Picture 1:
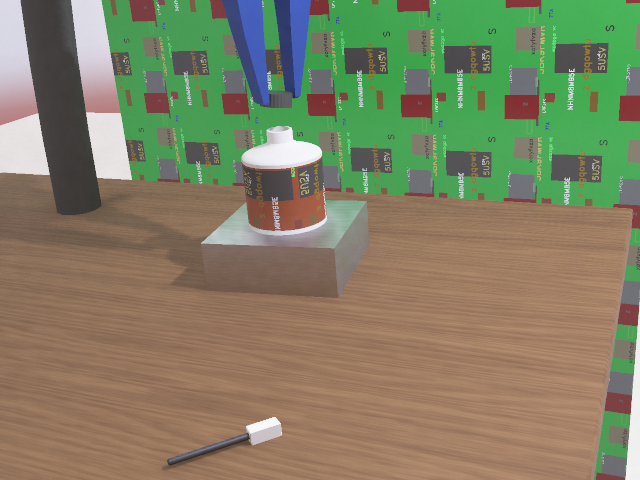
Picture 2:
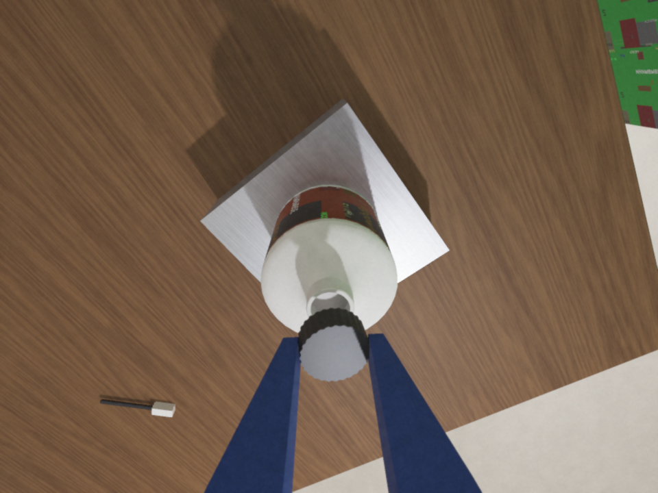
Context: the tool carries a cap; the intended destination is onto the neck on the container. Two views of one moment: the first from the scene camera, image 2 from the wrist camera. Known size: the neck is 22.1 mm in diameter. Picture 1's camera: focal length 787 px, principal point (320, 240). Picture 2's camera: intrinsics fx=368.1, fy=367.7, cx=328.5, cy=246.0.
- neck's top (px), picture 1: (279, 129)
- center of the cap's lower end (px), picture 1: (276, 105)
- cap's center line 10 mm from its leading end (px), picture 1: (276, 93)
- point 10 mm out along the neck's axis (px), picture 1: (278, 117)
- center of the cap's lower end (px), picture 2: (331, 335)
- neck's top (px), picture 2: (330, 309)
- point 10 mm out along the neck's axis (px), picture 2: (330, 322)
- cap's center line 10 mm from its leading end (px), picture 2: (335, 352)
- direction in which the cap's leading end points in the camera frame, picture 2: [-0.14, -0.43, 0.89]
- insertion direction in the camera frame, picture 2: [-0.02, -0.43, 0.90]
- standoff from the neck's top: 20.0 mm
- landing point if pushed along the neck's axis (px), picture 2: (330, 307)
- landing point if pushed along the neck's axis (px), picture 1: (278, 129)
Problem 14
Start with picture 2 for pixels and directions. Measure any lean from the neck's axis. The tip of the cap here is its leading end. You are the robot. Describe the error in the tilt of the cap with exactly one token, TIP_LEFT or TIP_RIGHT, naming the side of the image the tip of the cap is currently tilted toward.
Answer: TIP_LEFT
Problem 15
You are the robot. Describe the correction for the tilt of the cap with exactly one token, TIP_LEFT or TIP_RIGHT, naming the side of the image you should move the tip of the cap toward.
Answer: TIP_RIGHT
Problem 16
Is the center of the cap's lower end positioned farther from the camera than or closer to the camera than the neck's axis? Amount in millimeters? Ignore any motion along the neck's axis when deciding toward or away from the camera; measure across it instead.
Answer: 1.3 mm closer
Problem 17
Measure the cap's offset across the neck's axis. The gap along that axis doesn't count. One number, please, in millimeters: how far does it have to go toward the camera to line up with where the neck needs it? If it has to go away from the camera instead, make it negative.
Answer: -1.3 mm
